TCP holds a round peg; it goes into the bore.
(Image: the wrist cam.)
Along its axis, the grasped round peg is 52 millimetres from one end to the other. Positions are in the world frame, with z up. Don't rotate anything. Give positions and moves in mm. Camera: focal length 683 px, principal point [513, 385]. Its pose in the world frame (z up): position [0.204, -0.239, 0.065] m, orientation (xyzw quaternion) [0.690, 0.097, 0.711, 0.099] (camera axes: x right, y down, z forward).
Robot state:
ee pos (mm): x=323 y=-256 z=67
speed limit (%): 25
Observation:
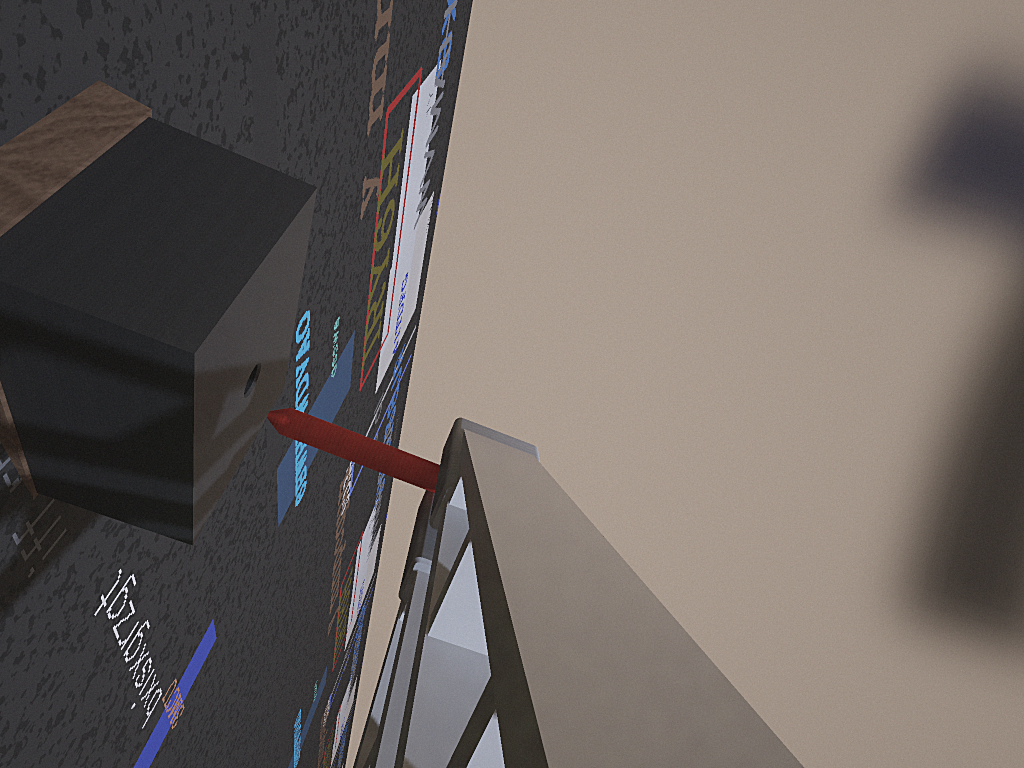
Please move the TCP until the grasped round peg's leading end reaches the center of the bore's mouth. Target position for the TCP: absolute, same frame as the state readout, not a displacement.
x=321 y=-251 z=63

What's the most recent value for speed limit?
25%
